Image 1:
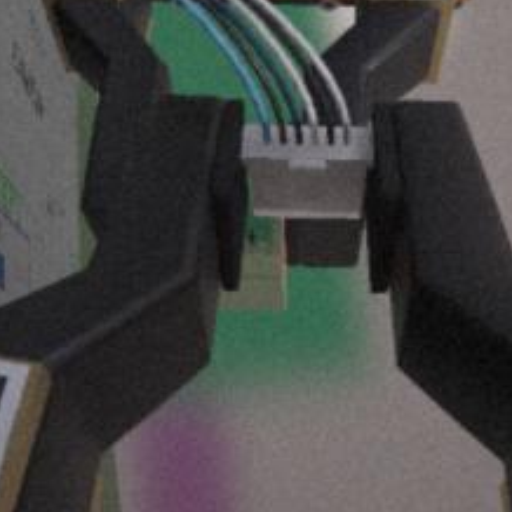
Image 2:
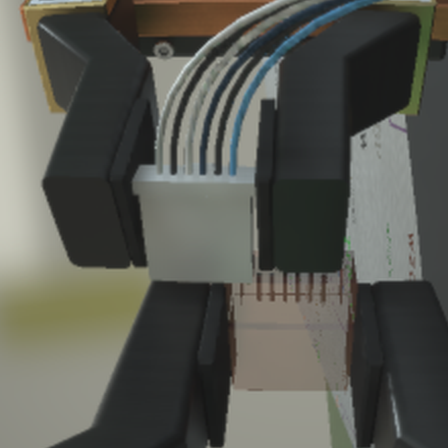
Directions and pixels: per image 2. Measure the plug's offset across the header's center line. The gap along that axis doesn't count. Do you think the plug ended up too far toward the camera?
Yes
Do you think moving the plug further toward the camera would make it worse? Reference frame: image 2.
Yes
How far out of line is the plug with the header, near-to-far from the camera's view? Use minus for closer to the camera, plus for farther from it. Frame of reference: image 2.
-2 mm
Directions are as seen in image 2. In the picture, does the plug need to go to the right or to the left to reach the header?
It needs to go to the right.
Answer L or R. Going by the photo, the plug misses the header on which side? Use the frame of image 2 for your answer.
L
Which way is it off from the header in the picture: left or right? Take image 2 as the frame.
Left
